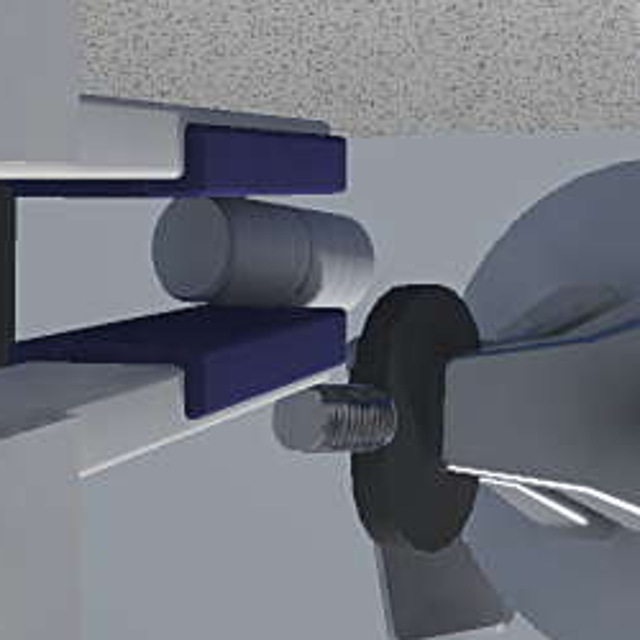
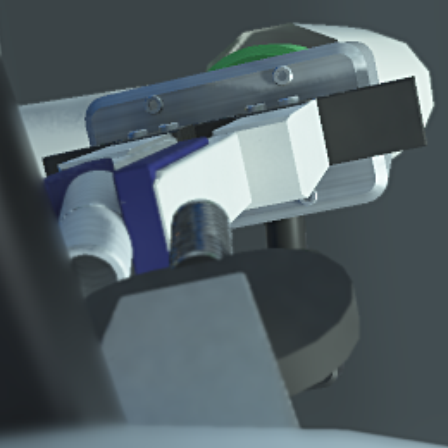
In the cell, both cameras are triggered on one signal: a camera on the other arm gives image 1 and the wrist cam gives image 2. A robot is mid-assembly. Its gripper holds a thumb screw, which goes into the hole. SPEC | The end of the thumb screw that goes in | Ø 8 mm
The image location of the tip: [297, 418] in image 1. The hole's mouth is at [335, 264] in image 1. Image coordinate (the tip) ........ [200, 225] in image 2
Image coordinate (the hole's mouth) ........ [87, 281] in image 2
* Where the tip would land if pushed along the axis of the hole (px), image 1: [290, 418]
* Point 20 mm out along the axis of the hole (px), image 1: [434, 277]

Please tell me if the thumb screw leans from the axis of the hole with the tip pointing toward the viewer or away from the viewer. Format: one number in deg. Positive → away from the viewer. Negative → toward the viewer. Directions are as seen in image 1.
-1.6
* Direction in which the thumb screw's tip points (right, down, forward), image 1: [-0.50, -0.12, -0.86]
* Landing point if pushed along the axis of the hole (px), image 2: [200, 220]

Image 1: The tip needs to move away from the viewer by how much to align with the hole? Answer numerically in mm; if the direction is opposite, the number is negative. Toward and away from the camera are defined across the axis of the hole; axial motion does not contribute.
-5

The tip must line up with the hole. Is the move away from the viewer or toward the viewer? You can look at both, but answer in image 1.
Toward
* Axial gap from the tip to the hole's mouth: 1 mm
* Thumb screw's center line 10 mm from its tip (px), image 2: [200, 261]
